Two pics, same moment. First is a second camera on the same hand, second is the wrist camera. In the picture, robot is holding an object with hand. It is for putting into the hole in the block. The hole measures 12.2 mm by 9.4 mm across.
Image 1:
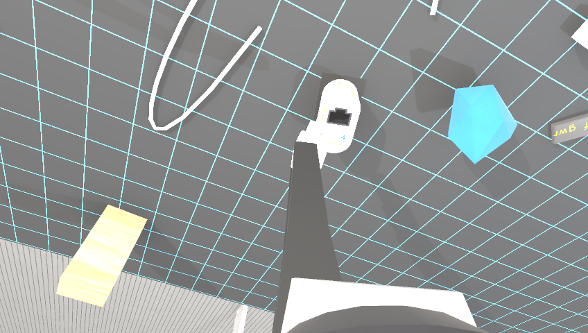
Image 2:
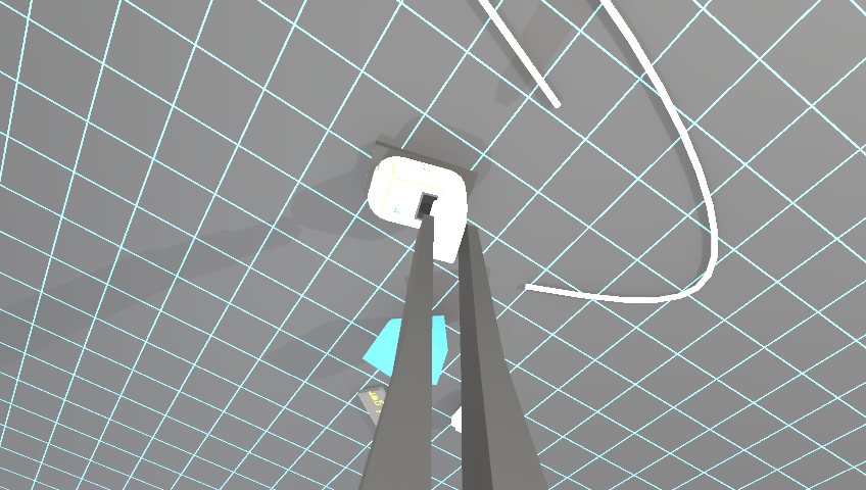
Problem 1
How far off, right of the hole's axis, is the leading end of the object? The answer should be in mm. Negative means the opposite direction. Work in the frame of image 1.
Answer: -11.3

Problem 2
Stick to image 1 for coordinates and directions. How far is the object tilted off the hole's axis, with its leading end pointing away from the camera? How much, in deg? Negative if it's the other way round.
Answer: 0

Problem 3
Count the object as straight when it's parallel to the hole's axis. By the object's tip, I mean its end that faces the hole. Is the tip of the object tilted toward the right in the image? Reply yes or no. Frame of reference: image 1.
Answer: yes

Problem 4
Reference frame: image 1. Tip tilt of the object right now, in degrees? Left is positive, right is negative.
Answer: -12°

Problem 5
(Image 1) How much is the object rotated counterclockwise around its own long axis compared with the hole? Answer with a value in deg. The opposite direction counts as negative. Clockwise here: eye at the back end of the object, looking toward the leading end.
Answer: 1

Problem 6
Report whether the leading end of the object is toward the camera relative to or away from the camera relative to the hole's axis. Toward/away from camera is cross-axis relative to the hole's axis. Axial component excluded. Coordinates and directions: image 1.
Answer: toward

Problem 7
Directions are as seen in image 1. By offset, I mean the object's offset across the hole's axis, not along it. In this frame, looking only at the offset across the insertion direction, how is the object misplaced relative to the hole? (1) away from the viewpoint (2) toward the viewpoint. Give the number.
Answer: 2
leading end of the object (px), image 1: x=320, y=127
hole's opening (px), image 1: x=339, y=118
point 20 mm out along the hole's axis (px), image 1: x=340, y=135
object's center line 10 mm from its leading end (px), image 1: x=316, y=137
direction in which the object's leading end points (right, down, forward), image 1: [0.25, -0.59, 0.77]
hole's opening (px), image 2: x=428, y=207
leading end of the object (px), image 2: x=443, y=209
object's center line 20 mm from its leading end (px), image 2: x=443, y=227
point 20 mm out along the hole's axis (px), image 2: x=426, y=232
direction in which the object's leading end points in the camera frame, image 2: [-0.01, -0.37, 0.93]
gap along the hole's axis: 20.4 mm
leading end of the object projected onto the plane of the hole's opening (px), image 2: x=443, y=185
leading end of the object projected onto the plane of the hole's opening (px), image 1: x=320, y=110
